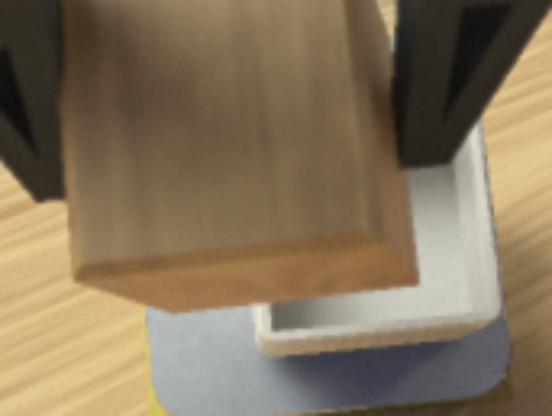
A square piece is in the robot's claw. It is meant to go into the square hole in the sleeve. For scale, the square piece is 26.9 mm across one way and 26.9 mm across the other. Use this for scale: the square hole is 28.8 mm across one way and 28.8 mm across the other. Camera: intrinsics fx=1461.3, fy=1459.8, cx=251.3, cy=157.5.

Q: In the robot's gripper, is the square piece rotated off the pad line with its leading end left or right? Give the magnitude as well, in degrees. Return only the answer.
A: Right, 11.8°

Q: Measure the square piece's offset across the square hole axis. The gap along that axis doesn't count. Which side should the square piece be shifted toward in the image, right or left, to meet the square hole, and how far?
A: Right, 12.4 mm

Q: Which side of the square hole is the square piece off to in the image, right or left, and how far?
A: Left, 12.4 mm

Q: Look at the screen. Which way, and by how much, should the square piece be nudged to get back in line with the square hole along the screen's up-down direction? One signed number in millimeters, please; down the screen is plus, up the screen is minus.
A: -1.5 mm

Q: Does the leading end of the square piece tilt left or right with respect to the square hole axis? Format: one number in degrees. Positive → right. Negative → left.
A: 11.8

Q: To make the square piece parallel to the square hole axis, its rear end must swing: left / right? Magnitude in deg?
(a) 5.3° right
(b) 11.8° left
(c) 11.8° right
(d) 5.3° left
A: c
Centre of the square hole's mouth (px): (370, 212)
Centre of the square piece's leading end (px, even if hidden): (284, 178)
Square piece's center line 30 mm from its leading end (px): (227, 122)
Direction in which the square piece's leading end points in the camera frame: [0.19, 0.18, 0.96]

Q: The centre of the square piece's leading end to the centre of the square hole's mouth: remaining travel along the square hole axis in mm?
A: Hard to tell when looking along the axis: probably 23 to 44 mm. A side view would settle it.
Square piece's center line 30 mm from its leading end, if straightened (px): (295, 118)
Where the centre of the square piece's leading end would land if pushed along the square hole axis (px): (275, 223)
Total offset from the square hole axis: 12.5 mm
